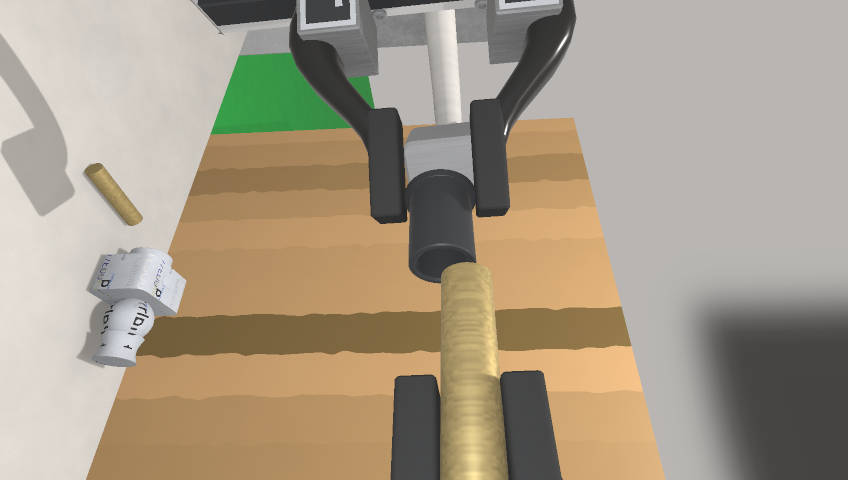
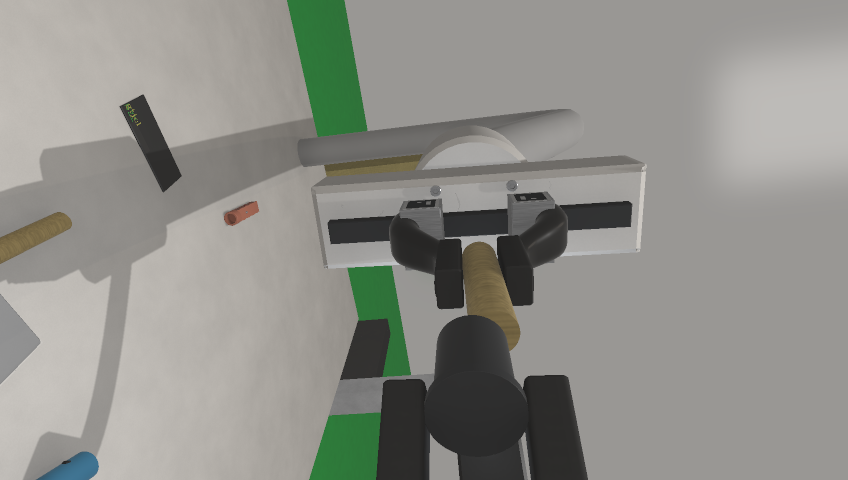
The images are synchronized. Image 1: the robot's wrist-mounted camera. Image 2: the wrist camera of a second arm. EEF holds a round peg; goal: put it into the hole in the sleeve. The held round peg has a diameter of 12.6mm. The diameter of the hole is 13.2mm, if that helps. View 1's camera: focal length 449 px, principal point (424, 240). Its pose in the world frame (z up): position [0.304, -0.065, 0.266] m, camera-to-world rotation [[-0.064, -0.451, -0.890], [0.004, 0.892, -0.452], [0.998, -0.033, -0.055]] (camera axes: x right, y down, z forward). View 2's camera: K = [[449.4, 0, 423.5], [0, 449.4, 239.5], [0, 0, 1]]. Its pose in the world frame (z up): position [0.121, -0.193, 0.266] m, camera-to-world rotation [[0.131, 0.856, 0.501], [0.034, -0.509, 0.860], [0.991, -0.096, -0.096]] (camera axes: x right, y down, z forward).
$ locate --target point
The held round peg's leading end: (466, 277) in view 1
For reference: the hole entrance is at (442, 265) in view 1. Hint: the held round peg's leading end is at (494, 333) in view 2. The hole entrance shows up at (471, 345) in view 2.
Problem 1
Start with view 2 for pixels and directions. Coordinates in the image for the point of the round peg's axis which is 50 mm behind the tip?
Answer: (479, 263)
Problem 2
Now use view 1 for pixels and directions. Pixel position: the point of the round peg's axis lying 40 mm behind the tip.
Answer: (472, 447)
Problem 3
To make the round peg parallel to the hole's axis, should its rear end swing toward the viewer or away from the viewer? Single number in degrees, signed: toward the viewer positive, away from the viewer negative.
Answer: -1.3
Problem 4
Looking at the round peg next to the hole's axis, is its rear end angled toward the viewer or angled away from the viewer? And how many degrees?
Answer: Toward, 1.3°
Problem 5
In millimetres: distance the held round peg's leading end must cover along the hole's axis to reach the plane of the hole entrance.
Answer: 3.2 mm
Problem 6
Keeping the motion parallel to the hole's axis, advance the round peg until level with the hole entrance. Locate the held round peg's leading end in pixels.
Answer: (465, 266)
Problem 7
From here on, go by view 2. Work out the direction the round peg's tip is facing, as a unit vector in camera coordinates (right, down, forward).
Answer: [-0.04, 0.30, -0.95]
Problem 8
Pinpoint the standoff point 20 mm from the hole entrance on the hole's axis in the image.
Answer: (469, 307)
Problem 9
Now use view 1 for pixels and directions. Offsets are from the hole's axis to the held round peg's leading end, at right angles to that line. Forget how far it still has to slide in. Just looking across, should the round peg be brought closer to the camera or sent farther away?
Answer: closer
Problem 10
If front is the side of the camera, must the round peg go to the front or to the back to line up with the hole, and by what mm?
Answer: To the front, 1.1 mm.
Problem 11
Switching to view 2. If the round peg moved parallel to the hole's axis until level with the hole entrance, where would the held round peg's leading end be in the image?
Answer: (495, 340)
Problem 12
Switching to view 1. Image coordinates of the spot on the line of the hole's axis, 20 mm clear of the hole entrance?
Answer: (444, 337)
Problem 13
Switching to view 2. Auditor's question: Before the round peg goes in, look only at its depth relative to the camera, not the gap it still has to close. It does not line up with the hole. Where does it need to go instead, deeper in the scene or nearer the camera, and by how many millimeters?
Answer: Deeper in the scene, 0.9 mm
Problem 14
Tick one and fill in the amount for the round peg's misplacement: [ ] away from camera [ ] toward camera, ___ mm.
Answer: Toward camera, 0.9 mm
